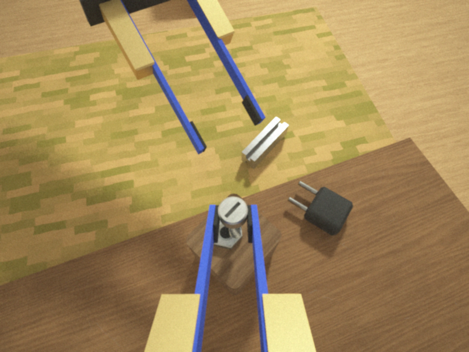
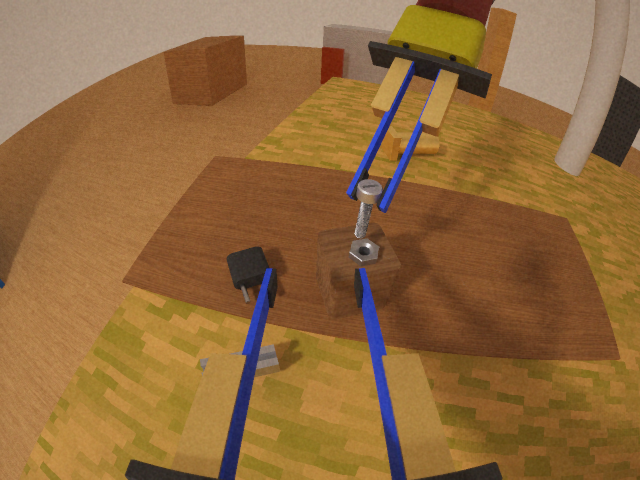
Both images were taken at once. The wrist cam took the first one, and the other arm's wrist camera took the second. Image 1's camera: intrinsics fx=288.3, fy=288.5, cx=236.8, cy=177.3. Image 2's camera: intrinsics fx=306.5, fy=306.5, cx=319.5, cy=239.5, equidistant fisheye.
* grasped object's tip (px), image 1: (235, 232)
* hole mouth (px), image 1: (225, 231)
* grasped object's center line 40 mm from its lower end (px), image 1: (232, 210)
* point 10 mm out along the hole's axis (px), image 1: (225, 227)
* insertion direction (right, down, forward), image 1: [0.00, 0.45, 0.90]
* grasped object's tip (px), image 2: (360, 234)
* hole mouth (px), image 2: (364, 249)
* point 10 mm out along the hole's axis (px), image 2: (366, 239)
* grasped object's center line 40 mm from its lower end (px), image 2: (370, 188)
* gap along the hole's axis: 0.81 cm
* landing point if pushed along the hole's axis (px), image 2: (358, 242)
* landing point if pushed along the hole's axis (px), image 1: (235, 236)
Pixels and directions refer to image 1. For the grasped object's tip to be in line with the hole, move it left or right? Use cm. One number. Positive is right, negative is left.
-0.62
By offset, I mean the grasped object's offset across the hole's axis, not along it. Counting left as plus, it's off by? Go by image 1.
-6.2 mm
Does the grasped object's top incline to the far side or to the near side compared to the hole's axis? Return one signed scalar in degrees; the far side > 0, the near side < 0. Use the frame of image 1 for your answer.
0
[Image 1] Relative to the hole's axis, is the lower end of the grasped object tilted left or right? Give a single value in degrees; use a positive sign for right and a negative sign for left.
2
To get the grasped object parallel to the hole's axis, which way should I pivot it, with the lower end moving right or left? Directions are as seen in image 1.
left
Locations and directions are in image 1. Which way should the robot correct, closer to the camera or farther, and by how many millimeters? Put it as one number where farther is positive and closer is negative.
+3.6 mm
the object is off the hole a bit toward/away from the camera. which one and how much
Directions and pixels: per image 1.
toward, 3.6 mm
